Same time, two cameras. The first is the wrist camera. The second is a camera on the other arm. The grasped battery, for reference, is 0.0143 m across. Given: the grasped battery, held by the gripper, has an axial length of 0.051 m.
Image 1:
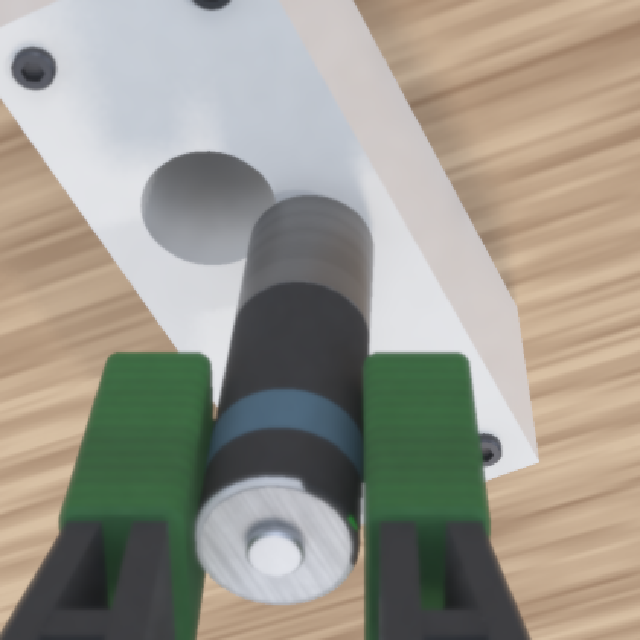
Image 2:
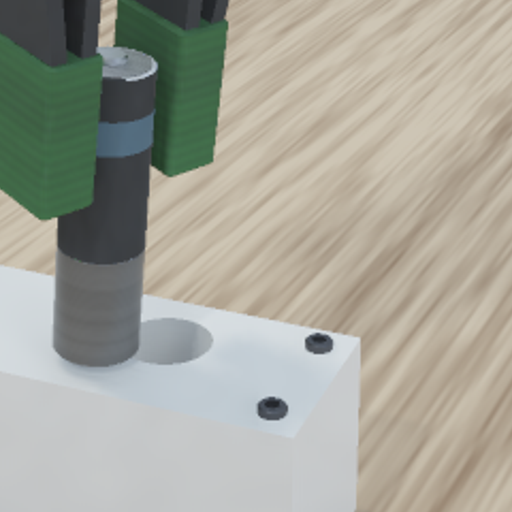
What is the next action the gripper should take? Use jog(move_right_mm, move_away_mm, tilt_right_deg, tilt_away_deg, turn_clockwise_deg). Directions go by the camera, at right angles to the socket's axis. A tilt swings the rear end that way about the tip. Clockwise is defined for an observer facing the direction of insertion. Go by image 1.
jog(-12.1, -2.6, 2, 4, 0)

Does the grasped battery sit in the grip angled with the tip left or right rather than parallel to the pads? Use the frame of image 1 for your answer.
Right
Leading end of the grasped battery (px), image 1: (312, 247)
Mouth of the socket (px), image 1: (208, 209)
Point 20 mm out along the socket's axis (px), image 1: (192, 316)
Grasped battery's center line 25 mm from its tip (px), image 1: (296, 375)
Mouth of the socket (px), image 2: (166, 340)
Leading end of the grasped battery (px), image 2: (95, 345)
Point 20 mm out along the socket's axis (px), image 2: (165, 231)
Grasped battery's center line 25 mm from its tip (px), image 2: (103, 207)
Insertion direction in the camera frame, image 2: [0.00, 0.96, 0.29]
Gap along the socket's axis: 1.8 mm
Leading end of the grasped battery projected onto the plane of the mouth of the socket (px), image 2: (95, 355)
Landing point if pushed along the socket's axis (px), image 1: (312, 238)
